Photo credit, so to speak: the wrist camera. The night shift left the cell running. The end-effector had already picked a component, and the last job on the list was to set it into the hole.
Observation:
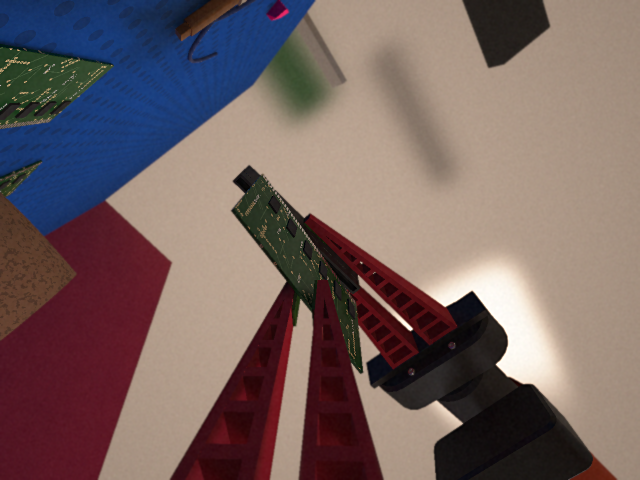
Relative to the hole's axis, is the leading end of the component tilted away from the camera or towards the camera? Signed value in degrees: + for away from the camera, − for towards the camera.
-1
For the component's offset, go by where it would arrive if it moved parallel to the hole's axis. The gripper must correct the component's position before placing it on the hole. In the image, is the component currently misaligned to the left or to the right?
To the right
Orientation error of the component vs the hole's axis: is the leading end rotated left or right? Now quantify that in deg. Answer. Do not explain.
1° right
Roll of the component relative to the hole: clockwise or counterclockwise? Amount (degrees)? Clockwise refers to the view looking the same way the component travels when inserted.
11° clockwise
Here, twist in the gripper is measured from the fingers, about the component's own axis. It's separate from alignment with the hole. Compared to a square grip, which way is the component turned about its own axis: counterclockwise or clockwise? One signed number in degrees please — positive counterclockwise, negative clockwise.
31
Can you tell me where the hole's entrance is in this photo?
(300, 238)
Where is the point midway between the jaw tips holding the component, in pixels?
(307, 288)
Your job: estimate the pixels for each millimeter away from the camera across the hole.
1.6
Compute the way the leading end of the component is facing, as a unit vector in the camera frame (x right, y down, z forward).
[0.04, -0.42, 0.91]
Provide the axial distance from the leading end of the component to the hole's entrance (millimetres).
6.9
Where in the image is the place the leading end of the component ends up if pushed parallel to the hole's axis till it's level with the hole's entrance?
(312, 238)
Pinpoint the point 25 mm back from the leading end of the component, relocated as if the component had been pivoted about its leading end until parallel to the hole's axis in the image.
(310, 265)
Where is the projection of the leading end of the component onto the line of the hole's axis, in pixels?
(299, 243)
